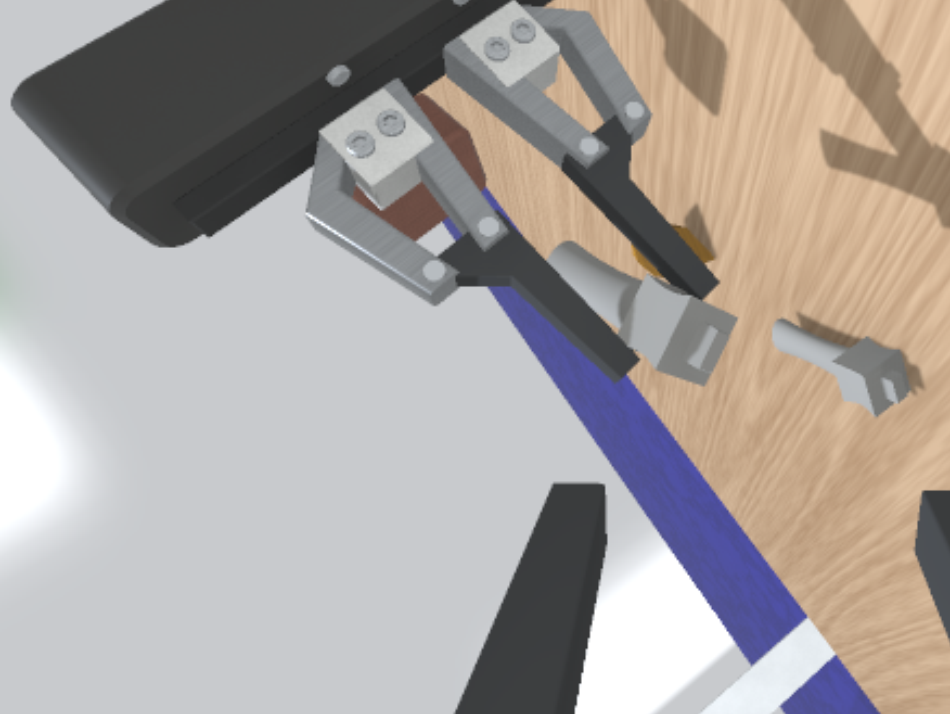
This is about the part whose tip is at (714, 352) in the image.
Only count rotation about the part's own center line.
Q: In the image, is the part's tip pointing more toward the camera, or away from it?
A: toward

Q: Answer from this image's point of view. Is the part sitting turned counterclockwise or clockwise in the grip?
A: counterclockwise
